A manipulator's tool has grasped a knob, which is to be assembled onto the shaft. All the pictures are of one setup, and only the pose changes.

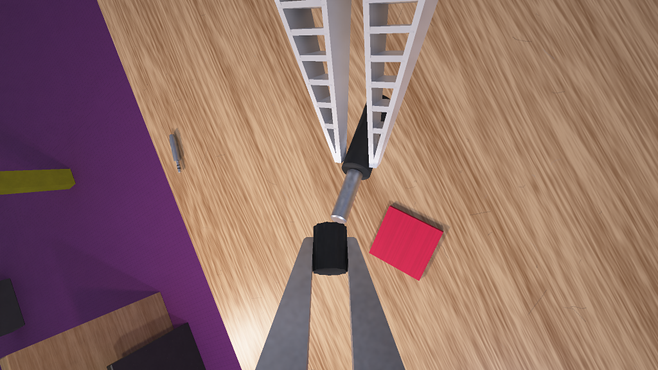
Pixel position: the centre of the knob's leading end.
[330, 227]

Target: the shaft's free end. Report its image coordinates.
[338, 220]

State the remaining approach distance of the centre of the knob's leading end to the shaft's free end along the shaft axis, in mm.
11.6 mm

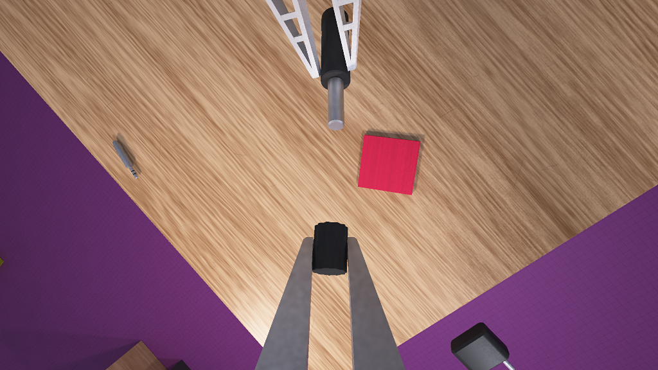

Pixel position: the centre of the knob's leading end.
[331, 227]

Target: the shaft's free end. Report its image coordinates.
[336, 126]

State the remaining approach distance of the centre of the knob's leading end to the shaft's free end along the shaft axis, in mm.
52.9 mm

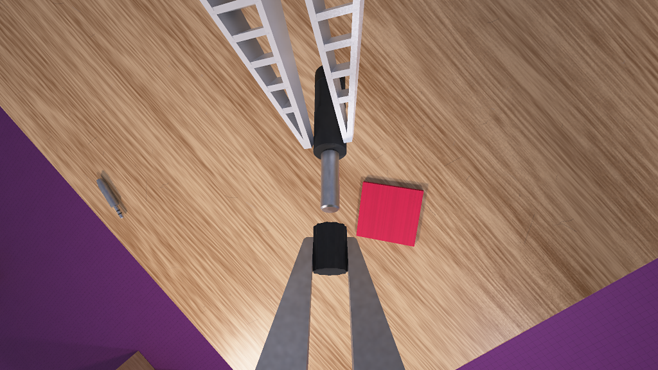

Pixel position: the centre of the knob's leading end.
[330, 227]

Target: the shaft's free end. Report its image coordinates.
[330, 209]

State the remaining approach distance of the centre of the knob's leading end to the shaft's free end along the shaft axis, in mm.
8.1 mm

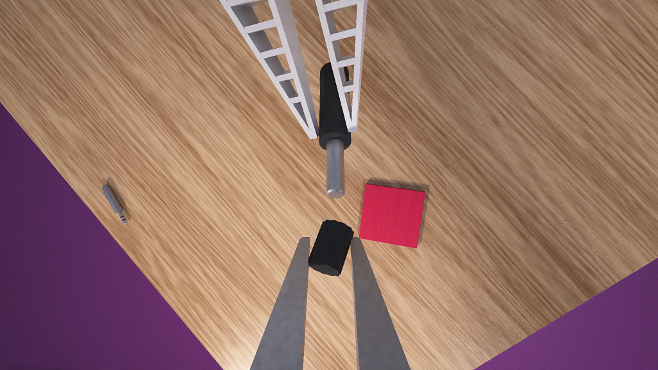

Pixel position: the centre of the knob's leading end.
[338, 227]

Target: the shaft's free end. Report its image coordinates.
[335, 194]

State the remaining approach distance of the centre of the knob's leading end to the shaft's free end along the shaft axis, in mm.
15.6 mm

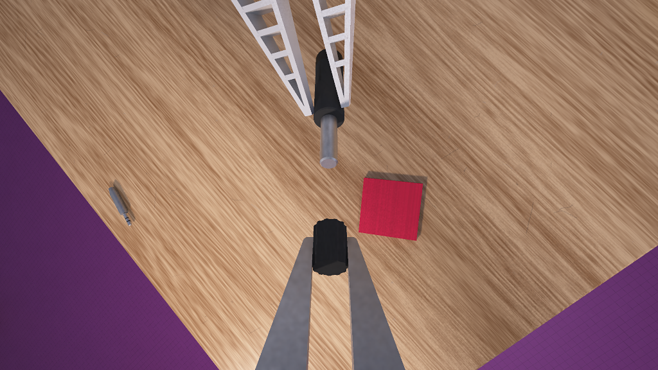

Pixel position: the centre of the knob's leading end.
[330, 227]

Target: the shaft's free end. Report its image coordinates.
[328, 163]

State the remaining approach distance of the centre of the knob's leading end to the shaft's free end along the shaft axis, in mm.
29.5 mm
